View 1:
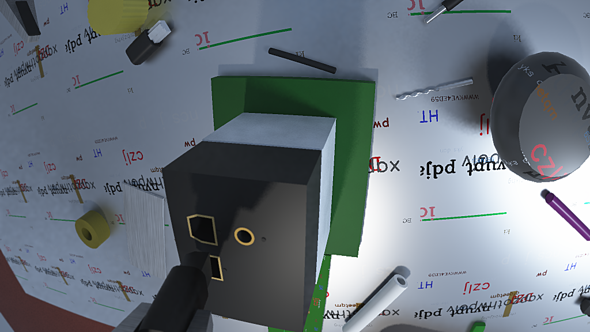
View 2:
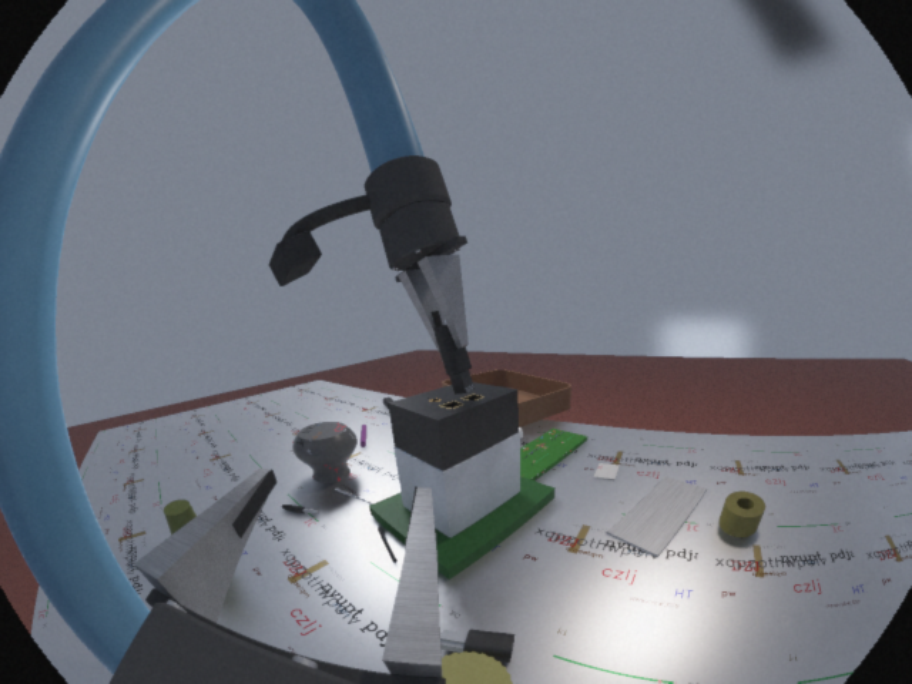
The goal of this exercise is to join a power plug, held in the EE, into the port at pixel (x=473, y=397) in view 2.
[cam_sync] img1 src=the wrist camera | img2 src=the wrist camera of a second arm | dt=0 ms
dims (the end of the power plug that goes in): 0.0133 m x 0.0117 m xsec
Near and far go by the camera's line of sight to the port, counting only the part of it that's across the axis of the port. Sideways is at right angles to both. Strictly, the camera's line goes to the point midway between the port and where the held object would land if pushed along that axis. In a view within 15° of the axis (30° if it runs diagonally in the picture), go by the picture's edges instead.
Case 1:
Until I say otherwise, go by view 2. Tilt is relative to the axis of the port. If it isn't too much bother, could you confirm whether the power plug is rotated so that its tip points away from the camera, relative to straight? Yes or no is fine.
No

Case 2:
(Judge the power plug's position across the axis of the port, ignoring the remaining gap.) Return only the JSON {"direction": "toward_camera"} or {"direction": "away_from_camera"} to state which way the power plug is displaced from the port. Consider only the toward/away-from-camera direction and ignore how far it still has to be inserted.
{"direction": "toward_camera"}

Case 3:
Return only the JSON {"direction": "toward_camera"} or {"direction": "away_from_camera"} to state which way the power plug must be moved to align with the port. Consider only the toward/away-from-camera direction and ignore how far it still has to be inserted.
{"direction": "away_from_camera"}

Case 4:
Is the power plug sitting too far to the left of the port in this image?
Yes

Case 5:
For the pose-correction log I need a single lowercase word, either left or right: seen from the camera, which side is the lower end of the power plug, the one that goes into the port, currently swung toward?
right

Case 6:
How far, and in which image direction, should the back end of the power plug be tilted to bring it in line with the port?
12.6° to the right

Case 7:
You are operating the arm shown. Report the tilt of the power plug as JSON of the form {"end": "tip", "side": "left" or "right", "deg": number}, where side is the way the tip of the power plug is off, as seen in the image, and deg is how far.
{"end": "tip", "side": "right", "deg": 12.6}
